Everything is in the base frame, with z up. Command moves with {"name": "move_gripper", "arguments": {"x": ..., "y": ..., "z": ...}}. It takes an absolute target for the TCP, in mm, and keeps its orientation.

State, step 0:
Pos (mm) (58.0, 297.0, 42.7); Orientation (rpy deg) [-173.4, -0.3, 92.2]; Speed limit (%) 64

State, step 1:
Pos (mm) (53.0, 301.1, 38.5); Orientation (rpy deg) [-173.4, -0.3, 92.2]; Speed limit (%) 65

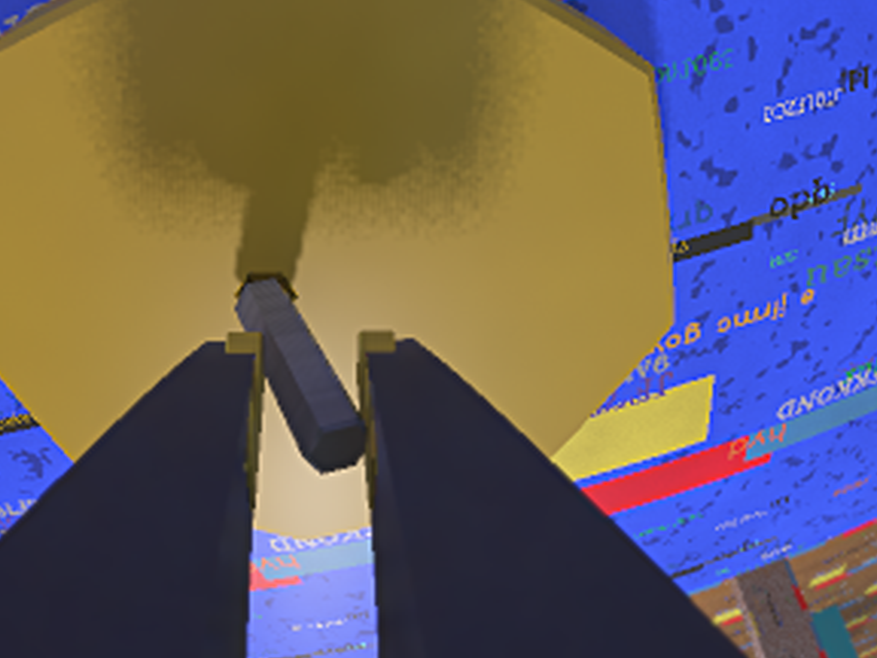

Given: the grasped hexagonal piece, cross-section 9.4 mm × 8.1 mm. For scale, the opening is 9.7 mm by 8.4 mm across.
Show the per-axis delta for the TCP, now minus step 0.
(-5.0, 4.1, -4.2)
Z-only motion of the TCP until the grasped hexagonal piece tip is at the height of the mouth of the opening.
{"name": "move_gripper", "arguments": {"x": 53.0, "y": 301.1, "z": 37.1}}
